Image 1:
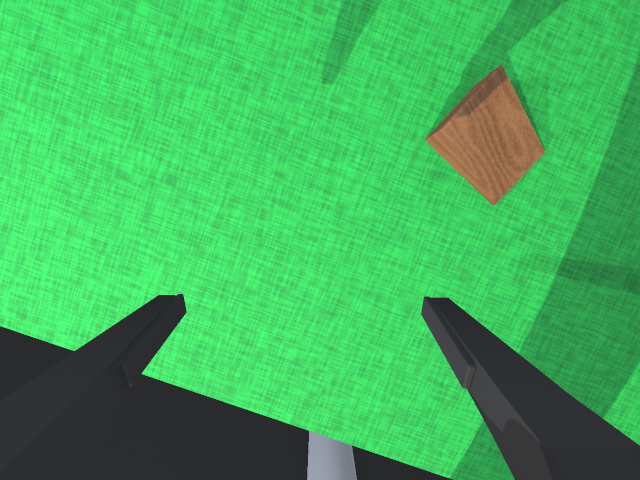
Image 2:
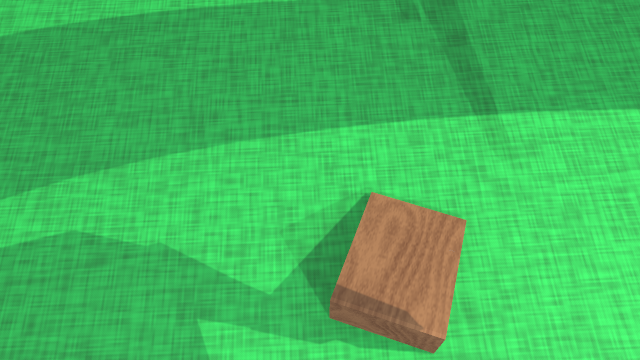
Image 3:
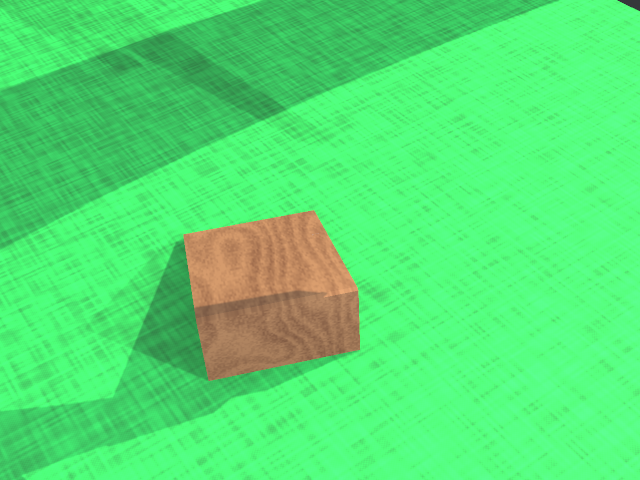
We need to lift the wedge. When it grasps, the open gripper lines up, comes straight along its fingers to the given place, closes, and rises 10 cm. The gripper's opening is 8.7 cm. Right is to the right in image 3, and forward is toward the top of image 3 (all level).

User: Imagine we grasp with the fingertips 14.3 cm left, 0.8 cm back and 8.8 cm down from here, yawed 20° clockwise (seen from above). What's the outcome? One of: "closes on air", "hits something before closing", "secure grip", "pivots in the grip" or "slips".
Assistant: closes on air
